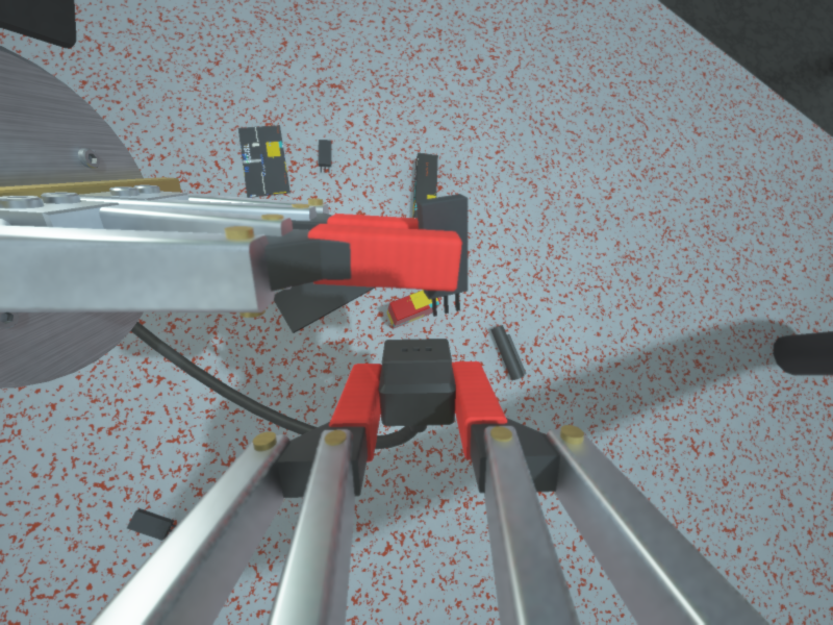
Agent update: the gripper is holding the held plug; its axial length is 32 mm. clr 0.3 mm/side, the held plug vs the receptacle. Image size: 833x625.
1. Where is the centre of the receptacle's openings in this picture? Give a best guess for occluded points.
(416, 349)
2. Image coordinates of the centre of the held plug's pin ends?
(446, 312)
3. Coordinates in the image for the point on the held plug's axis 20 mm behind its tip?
(443, 247)
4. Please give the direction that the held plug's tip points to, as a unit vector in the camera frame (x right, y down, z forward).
[0.08, 0.84, 0.53]
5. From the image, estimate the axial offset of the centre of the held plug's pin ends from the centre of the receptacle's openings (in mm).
9.6
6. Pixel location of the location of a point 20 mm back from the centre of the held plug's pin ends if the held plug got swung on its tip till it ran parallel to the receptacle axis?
(448, 244)
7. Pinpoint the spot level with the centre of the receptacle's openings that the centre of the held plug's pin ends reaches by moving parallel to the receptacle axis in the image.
(445, 341)
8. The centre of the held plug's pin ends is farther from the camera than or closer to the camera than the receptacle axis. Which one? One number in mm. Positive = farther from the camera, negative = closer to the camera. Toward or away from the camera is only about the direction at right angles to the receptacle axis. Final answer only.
4.5
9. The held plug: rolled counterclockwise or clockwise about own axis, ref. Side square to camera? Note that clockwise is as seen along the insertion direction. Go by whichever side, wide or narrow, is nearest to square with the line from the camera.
counterclockwise
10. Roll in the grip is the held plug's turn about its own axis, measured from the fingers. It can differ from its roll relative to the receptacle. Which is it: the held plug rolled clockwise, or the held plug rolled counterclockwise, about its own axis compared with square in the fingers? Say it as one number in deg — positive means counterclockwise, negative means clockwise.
15
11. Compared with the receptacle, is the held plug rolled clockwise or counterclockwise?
counterclockwise
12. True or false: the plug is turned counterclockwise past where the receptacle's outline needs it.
True
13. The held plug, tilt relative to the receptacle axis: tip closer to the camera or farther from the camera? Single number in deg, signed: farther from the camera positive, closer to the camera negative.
6
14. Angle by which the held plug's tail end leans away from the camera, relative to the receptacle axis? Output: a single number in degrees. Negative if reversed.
-6
